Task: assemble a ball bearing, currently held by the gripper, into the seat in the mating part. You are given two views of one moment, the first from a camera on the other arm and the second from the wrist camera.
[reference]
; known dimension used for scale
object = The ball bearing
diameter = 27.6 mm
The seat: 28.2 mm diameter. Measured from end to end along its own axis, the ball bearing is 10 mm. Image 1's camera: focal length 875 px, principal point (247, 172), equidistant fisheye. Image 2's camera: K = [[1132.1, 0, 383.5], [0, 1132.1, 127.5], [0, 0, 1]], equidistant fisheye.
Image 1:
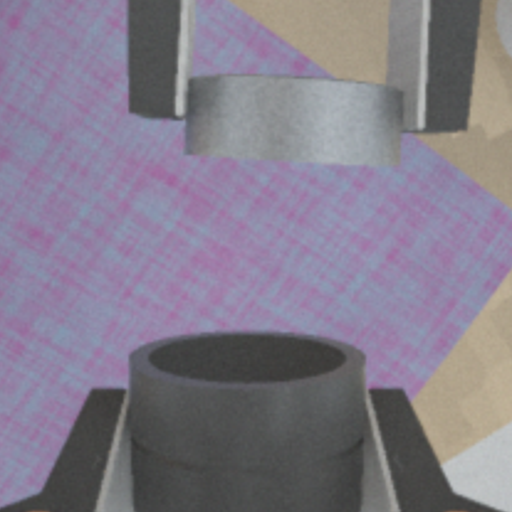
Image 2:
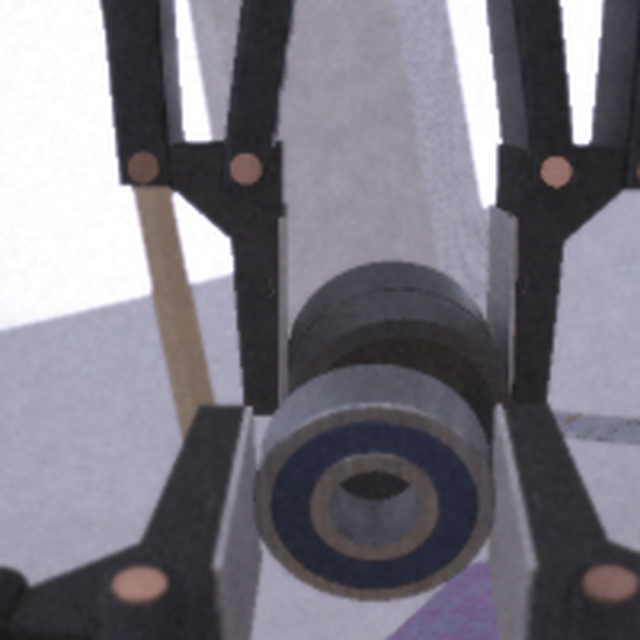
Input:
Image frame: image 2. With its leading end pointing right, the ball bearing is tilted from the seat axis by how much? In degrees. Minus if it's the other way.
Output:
3
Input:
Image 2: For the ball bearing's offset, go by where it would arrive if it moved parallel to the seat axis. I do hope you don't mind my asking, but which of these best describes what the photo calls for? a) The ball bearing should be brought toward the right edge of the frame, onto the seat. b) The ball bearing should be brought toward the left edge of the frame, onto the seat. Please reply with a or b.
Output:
a
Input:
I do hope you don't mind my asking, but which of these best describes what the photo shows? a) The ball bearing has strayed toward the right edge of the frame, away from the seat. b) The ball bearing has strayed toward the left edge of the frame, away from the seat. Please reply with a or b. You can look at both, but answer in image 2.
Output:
b
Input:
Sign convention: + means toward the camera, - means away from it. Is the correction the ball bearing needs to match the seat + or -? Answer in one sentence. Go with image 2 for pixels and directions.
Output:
The correction is -.
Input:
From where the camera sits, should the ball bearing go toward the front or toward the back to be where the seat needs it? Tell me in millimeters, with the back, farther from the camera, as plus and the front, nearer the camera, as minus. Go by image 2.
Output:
+10.8 mm
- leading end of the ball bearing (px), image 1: (291, 159)
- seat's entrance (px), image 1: (247, 356)
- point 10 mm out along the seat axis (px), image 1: (247, 287)
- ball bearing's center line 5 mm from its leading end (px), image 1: (293, 121)
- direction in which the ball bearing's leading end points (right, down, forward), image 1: [-0.06, 1.00, 0.03]
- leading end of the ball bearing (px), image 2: (374, 465)
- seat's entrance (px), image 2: (400, 423)
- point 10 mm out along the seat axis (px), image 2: (405, 458)
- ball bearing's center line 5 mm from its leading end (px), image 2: (374, 487)
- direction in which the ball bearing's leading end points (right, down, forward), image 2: [-0.01, -0.25, 0.97]
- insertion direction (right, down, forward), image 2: [-0.06, -0.25, 0.97]
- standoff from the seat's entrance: 0.0283 m
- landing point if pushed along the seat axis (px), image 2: (363, 362)
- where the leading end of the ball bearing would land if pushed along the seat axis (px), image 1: (290, 374)
